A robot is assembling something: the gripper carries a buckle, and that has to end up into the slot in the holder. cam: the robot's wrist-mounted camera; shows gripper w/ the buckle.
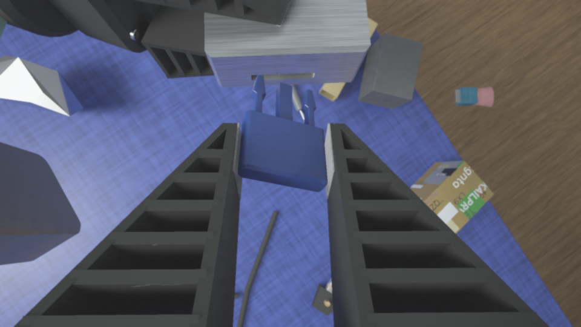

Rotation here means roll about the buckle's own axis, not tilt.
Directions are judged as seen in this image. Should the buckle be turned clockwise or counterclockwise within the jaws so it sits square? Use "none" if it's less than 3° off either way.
Counterclockwise

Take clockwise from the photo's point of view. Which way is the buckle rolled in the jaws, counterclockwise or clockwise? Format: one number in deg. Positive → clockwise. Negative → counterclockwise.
+21
